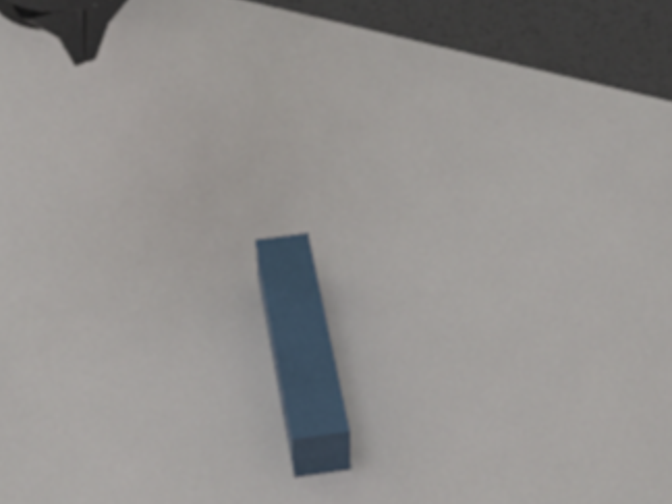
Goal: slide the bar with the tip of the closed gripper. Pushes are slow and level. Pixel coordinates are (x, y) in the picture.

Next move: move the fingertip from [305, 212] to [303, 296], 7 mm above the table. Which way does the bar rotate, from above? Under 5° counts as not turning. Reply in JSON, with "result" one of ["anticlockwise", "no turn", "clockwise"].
{"result": "no turn"}
